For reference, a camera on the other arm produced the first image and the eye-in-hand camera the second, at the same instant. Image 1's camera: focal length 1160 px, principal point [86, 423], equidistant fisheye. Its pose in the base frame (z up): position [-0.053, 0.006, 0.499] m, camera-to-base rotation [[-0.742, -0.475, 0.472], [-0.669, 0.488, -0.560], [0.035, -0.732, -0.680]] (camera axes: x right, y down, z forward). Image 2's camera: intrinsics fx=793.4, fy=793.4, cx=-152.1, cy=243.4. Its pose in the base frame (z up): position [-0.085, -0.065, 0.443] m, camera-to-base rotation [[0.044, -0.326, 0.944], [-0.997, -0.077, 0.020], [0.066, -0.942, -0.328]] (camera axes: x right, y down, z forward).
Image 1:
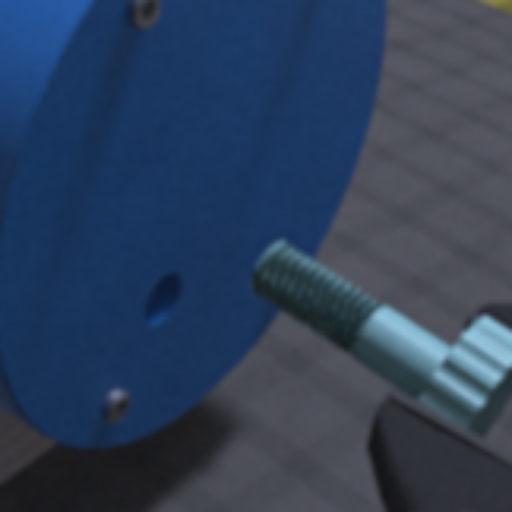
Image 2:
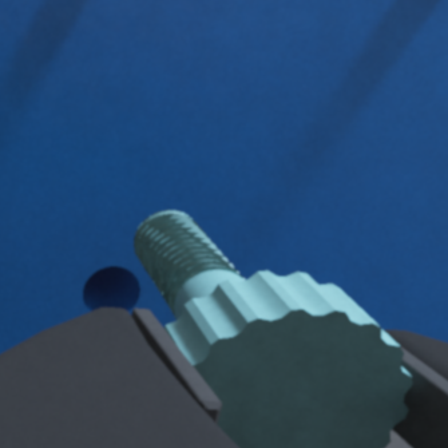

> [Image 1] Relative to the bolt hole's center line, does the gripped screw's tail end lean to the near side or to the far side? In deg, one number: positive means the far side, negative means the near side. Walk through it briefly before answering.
Leading end at [267, 266]
30 mm back along its center line: [460, 393]
If it were straight, that would be at [469, 373]
The difference has a component of 3.4 px to the far side
At about 1.87 px/mm, that's 3.4 / 1.87 = 1.8 mm
Its tail end leans asin(1.8 / 30) = 3° that way, so its leading end points to the near side
So: 3
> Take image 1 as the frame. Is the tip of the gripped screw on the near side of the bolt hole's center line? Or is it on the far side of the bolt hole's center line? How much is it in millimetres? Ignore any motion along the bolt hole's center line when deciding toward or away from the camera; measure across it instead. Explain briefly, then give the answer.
Image 1: leading end at [267, 266], bolt hole at [163, 299]
Image 2: leading end at [165, 238], bolt hole at [111, 292]
Let g be the gap along the axis, d the offset away from image 1's camera, and s the offset downward in image 1
s ≈ -10.5 mm
In image 1 it looks 9.8 mm out along the axis: 0.88 g + 0.47 d + 0.02 s = 9.8
In image 2 it looks -2.1 mm out along the axis: 0.46 g + 0.88 d + 0.14 s = -2.1
Solving: g = 16.3 mm, d = -9.2 mm
So: Near side, 9.2 mm
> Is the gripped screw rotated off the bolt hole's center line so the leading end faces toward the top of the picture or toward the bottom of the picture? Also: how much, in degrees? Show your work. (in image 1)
Leading end at [267, 266]
30 mm back along its center line: [460, 393]
If it were straight, that would be at [469, 373]
The difference has a component of 20.7 px toward the bottom of the picture
At about 8.27 px/mm, that's 20.7 / 8.27 = 2.5 mm
Its tail end leans asin(2.5 / 30) = 5° that way, so its leading end points toward the top of the picture
So: Up, 5°
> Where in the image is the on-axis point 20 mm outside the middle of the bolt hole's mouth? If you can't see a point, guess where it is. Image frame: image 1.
[277, 362]
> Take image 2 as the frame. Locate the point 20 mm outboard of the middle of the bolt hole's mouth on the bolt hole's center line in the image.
[154, 354]
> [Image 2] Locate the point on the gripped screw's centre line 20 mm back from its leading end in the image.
[225, 321]
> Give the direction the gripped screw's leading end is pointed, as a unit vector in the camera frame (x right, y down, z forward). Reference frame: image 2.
[0.06, -0.42, 0.91]
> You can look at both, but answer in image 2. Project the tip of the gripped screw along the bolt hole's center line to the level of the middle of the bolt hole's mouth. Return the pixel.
[127, 202]
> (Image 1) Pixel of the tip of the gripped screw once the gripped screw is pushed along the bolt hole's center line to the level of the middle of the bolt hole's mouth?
[170, 217]
